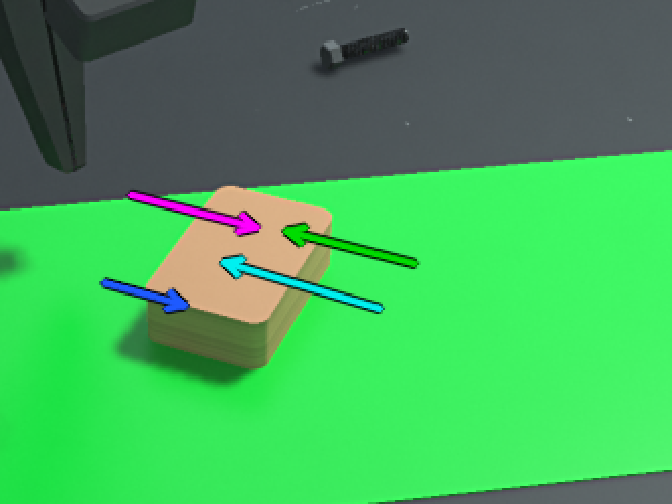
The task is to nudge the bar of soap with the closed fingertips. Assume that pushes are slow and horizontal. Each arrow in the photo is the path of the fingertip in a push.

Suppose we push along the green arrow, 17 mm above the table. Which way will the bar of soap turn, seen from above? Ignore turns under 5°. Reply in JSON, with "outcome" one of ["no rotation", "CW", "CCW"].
{"outcome": "CCW"}
